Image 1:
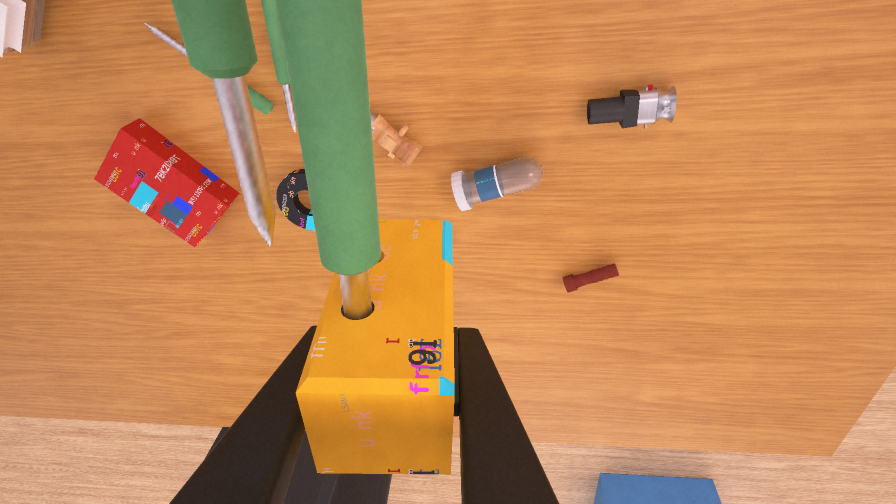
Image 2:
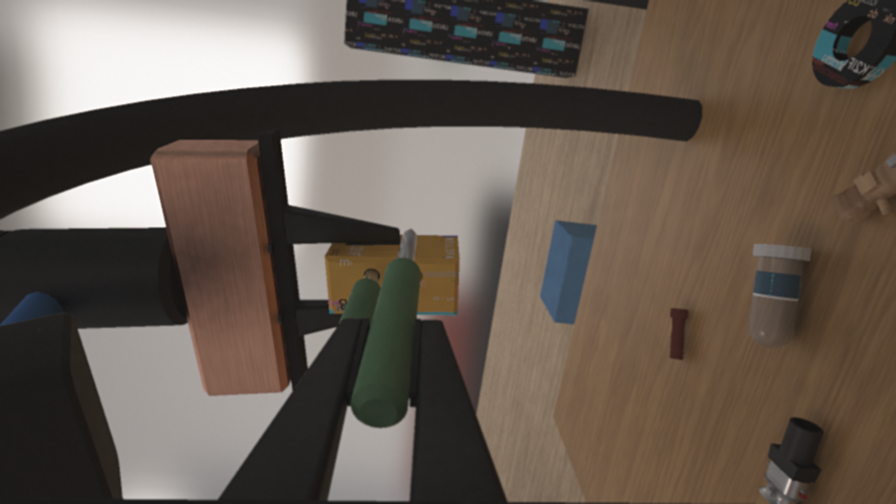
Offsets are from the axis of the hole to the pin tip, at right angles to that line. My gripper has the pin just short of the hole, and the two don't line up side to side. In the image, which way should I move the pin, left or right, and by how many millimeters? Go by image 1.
Right, 22.0 mm
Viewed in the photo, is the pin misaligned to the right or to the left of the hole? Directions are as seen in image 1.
Left
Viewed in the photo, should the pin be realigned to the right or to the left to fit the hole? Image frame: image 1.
Right
